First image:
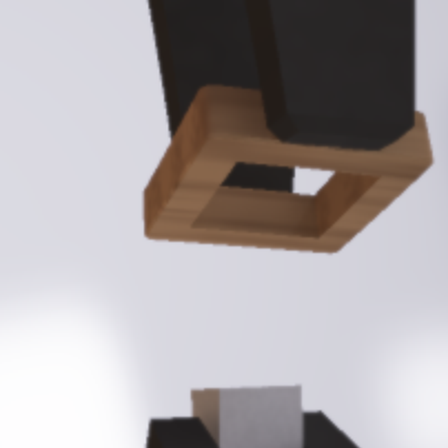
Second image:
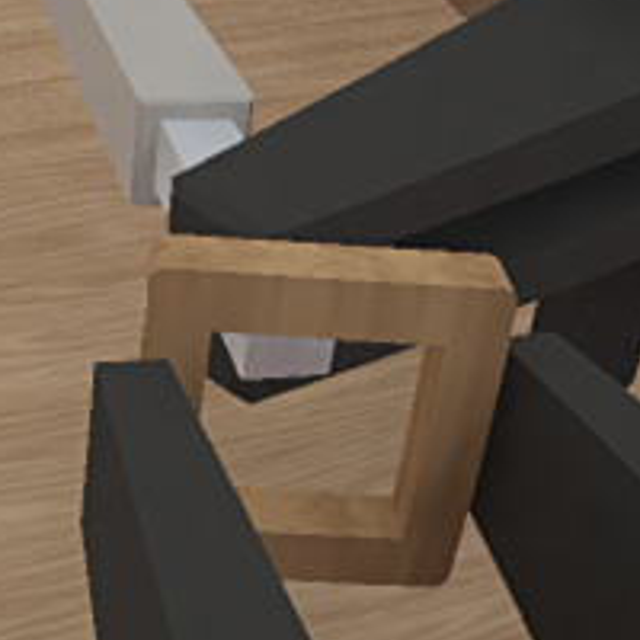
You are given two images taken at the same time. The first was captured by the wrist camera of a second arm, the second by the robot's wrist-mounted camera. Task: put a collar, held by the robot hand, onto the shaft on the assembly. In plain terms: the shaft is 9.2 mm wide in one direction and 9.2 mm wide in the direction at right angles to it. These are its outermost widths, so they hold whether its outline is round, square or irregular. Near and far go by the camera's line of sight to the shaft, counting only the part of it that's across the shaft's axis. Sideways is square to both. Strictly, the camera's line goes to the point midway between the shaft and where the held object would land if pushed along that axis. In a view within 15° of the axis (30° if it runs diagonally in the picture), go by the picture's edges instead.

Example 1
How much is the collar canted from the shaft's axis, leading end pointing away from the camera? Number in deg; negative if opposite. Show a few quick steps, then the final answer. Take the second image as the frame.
Leading end at (306, 399)
10 mm back along its center line: (316, 469)
If it were straight, that would be at (344, 476)
The difference has a component of 16.6 px toward the camera
At about 9.43 px/mm, that's 16.6 / 9.43 = 1.8 mm
Its back end leans asin(1.8 / 10) = 10° that way, so its leading end points away from the camera
Final answer: 10

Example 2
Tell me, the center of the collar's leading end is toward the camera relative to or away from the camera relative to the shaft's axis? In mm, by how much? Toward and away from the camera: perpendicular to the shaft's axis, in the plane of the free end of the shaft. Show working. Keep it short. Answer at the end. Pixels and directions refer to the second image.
The second image: leading end at (306, 399), shaft at (292, 338)
The first image: leading end at (282, 203), shaft at (245, 387)
Let g be the gap along the axis, d the offset away from the second image's camera, and s the offset to the right in the second image
s ≈ -1.4 mm
In the second image it looks 4.9 mm out along the axis: 0.62 g + 0.78 d + 0.01 s = 4.9
In the first image it looks 21.2 mm out along the axis: 1.0 g = 21.2
Solving: g = 21.2 mm, d = -10.6 mm
Final answer: 10.6 mm toward

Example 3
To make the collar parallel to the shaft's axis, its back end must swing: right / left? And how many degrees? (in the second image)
9° right

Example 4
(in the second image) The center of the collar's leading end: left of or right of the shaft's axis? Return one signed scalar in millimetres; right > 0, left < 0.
-1.4

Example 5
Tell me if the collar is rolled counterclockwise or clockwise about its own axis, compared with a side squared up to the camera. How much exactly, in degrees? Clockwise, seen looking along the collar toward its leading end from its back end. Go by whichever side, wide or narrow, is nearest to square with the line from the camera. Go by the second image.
16° clockwise
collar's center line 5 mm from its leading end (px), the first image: (278, 165)
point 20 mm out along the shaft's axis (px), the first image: (237, 200)
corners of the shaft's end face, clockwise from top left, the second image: (253, 300), (343, 295), (328, 373), (241, 379)
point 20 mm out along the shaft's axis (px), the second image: (357, 464)
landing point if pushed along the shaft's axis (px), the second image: (239, 267)
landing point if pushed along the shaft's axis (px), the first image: (290, 385)
